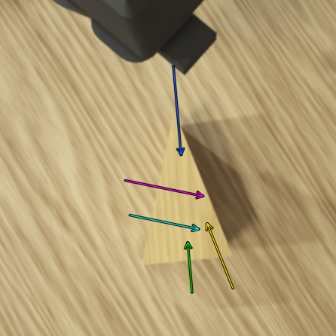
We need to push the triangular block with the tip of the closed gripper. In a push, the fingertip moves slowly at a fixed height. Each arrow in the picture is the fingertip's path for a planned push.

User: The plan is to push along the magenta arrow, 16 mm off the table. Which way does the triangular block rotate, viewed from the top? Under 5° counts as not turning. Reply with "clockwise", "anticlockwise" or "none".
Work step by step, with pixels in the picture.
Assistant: The push goes from [125, 180] to [202, 196].
In the picture, it goes mostly right.
The center of mass is at [184, 208].
The push's line passes above the center of mass.
Pushing right, above the center of mass, turns it clockwise.
Answer: clockwise
